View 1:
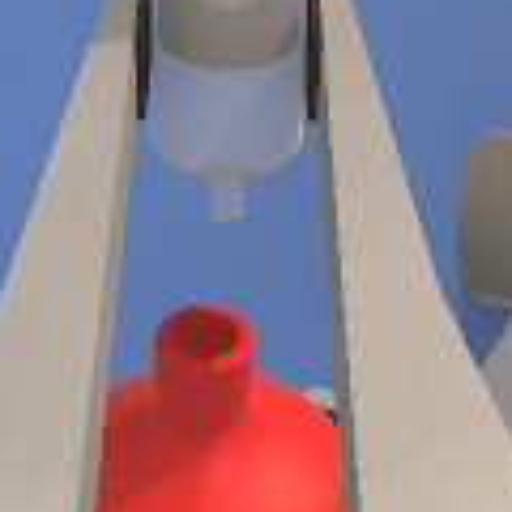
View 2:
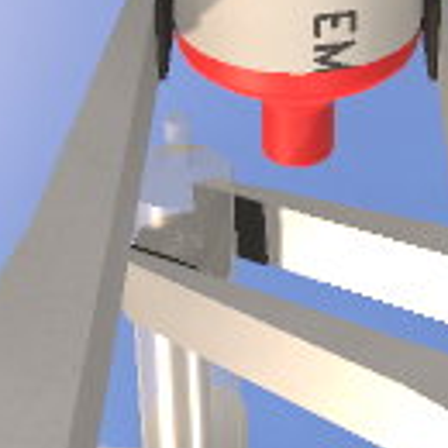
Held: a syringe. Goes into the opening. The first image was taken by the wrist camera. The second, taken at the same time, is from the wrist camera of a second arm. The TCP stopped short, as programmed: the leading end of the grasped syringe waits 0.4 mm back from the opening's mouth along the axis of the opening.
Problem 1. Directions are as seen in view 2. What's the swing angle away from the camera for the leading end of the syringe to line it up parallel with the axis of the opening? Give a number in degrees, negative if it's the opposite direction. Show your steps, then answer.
Leading end at (175, 117)
50 mm back along its center line: (187, 337)
If it were straight, that would be at (184, 339)
The difference has a component of 2.3 px farther from the camera
At about 3.63 px/mm, that's 2.3 / 3.63 = 0.6 mm
Its back end leans asin(0.6 / 50) = 1° that way, so its leading end points closer to the camera
Answer: 1

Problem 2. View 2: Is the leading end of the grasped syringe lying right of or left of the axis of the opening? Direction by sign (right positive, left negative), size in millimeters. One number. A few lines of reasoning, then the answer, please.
Leading end at (175, 117), opening at (298, 148)
Gap along the axis ≈ 0.4 mm
Pushed straight in, it lands at (175, 115)
Its miss has a component of 121.5 px left
Scale that way ≈ 5.76 px/mm
Offset = 121.5 / 5.76 = 21.1 mm
Answer: -21.1

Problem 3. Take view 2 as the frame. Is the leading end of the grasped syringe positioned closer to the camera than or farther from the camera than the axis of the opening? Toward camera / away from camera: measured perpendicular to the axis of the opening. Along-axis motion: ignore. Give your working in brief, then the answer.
View 2: leading end at (175, 117), opening at (298, 148)
View 1: leading end at (225, 212), opening at (205, 334)
Let g be the gap along the axis, d the offset away from view 2's camera, and s the offset to the right in view 2
s ≈ -21.1 mm
In view 2 it looks -5.6 mm out along the axis: 0.84 g - 0.55 d - 0.03 s = -5.6
In view 1 it looks 15.8 mm out along the axis: 0.77 g + 0.36 d - 0.53 s = 15.8
Solving: g = 0.4 mm, d = 12.0 mm
Answer: farther
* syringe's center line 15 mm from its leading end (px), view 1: (227, 117)
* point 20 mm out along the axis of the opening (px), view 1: (209, 196)
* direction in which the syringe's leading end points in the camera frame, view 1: [-0.04, 0.91, 0.41]
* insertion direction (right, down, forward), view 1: [-0.05, 0.91, 0.41]
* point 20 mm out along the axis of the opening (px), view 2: (297, 244)
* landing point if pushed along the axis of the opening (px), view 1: (225, 215)
